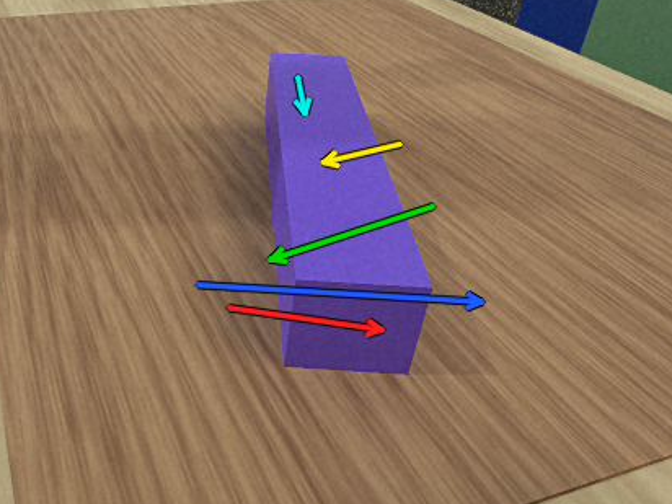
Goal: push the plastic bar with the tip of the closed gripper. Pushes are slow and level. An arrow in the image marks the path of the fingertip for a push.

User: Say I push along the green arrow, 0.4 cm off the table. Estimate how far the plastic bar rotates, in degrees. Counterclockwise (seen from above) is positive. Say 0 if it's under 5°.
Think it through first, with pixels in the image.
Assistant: The push goes from (432, 206) to (271, 259).
In the image, it goes mostly left.
The center of mass is at (321, 172). Projected to the push's height, it's at (317, 198).
The push's line passes below the center of mass.
Pushing left, below the center of mass, turns it clockwise.
Answer: -29
